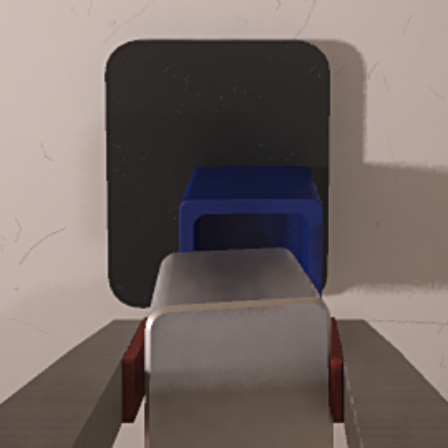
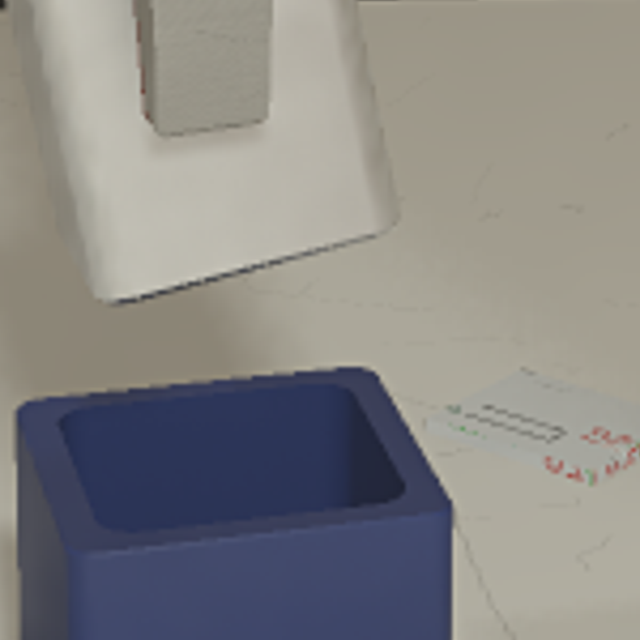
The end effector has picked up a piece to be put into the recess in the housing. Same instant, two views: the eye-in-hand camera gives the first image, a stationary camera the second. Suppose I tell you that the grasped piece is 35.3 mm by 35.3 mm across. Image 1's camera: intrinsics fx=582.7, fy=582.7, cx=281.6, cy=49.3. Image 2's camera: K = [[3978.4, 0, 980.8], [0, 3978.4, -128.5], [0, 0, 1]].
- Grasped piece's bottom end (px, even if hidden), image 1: [229, 319]
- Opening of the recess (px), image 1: [251, 269]
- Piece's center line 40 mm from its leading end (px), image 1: [239, 391]
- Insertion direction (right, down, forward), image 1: [-0.05, -0.07, 1.00]
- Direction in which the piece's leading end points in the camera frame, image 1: [-0.14, 0.10, 0.98]
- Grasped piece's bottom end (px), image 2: [227, 230]
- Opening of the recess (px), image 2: [229, 454]
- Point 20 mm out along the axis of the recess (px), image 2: [229, 298]
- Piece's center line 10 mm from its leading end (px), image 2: [210, 149]
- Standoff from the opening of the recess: 30.9 mm
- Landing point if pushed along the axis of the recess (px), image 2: [228, 475]
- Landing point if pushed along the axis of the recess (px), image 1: [233, 266]
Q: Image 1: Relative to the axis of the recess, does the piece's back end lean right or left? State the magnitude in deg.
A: Right, 5 degrees
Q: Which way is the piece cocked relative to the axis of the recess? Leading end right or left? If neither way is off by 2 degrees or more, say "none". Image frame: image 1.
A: Left
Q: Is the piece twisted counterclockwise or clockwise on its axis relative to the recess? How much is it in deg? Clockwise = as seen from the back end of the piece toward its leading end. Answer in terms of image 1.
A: 0 degrees
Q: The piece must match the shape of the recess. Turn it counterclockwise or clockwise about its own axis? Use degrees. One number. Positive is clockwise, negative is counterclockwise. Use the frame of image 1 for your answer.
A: 0
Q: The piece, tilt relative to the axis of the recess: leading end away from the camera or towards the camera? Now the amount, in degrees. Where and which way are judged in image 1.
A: Away, 10 degrees
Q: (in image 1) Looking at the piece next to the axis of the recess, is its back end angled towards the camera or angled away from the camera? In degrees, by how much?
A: Towards, 10 degrees
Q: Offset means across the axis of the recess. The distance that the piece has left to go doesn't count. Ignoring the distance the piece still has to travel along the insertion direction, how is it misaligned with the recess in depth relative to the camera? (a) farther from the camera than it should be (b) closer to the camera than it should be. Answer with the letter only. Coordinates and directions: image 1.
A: b
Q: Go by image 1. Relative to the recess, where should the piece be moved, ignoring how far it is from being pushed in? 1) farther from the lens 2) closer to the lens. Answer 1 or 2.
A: 1
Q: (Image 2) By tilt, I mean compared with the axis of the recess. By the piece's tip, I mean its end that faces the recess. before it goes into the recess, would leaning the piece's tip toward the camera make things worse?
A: yes
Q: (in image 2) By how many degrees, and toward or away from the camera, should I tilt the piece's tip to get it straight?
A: 3 degrees, away from the camera.
